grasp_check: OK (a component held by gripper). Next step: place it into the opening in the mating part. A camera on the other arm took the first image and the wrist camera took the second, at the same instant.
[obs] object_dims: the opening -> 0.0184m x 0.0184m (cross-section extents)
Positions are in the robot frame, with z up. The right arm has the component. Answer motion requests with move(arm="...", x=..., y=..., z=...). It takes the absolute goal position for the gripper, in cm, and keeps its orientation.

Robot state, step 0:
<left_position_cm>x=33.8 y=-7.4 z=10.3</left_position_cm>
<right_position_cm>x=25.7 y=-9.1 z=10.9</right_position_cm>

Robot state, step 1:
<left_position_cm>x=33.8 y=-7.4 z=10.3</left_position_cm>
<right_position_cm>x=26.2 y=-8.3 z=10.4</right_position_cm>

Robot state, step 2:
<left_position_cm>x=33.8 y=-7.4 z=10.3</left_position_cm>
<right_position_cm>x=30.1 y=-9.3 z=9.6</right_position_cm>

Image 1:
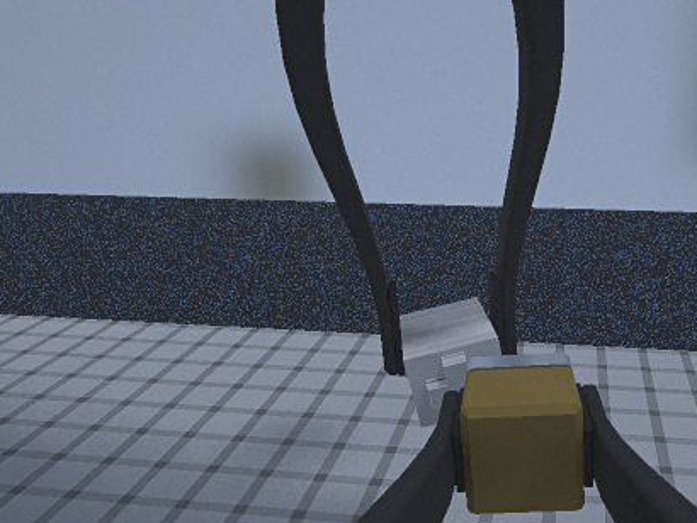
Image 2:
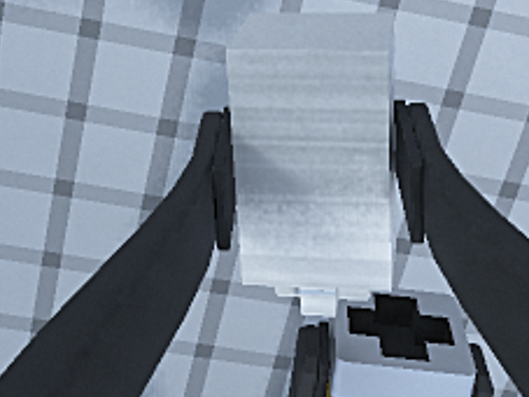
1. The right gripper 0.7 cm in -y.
move(arm="right", x=30.1, y=-10.0, z=9.6)
